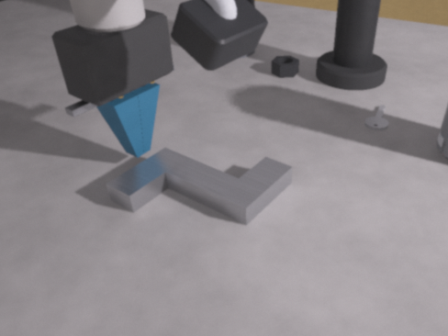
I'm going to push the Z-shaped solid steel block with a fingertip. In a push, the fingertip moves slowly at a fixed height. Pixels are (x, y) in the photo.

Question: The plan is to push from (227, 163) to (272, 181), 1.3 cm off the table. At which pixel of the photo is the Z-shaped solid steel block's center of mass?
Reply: (202, 183)

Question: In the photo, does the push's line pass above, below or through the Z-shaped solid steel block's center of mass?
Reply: Above it

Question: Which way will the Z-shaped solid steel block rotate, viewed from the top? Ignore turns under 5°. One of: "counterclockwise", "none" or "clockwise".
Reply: clockwise
